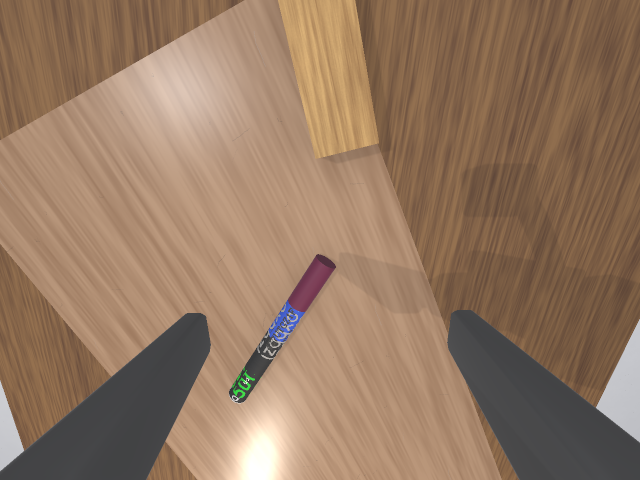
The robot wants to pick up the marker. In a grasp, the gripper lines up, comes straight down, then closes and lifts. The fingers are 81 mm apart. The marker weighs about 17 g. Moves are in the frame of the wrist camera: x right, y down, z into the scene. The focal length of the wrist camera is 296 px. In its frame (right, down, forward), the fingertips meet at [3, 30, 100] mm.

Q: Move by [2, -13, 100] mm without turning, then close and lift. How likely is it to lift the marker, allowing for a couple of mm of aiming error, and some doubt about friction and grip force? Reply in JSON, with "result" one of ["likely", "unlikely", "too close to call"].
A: {"result": "unlikely"}
